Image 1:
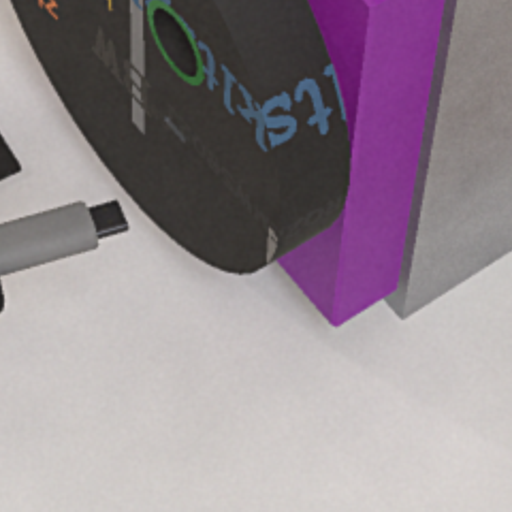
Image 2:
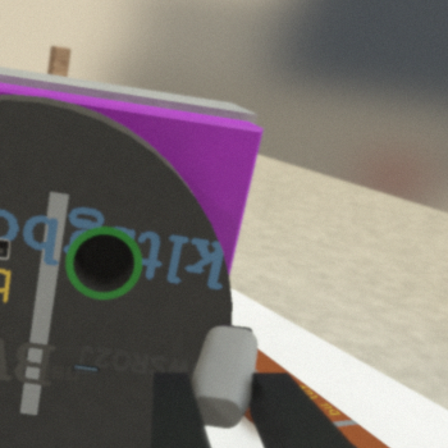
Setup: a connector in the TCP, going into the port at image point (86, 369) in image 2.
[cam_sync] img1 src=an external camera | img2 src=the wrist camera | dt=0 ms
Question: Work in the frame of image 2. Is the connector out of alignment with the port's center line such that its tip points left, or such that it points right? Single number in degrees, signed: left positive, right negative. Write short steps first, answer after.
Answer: Tip at [234, 330]
30 mm back along its center line: [221, 385]
If it were straight, that would be at [266, 393]
The difference has a component of 42.6 px left
At about 5.29 px/mm, that's 42.6 / 5.29 = 8.1 mm
Its tail end leans asin(8.1 / 30) = 16° that way, so its tip points right
Answer: -16
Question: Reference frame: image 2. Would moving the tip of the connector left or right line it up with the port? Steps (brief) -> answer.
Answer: Tip at [234, 330], port at [86, 369]
Gap along the axis ≈ 34.5 mm
Pushed straight in, it lands at [210, 280]
Its miss has a component of 138.8 px right
Scale that way ≈ 3.51 px/mm
Offset = 138.8 / 3.51 = 39.5 mm
Answer: left
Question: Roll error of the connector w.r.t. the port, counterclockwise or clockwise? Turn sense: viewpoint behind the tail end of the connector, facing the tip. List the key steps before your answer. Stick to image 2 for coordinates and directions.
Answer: Across its tip, its midline runs from [217, 328] to [252, 332]
Matched to the port, that would run from [217, 325] to [252, 334]
So it's rolled about 9° counterclockwise
Answer: counterclockwise
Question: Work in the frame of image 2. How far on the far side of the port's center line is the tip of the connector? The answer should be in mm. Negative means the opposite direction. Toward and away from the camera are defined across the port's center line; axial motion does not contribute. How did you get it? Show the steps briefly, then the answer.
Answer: Image 2: tip at [234, 330], port at [86, 369]
Image 1: tip at [123, 214], port at [174, 128]
Let g be the gap along the axis, d the offset away from image 2's camera, and s the offset to the right in image 2
s ≈ 39.6 mm
In image 2 it looks -9.3 mm out along the axis: 0.45 g + 0.87 d - 0.19 s = -9.3
In image 1 it looks 18.1 mm out along the axis: 0.94 g + 0.21 d - 0.26 s = 18.1
Solving: g = 34.7 mm, d = -20.0 mm
Answer: -20.0
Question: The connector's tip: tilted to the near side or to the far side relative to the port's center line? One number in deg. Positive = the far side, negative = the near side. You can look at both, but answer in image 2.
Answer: 5
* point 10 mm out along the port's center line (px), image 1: [138, 148]
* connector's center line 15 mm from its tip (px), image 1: [54, 234]
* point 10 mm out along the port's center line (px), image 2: [86, 385]
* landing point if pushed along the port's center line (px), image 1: [257, 136]
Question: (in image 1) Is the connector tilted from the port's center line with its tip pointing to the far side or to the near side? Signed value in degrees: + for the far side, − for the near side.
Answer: -9
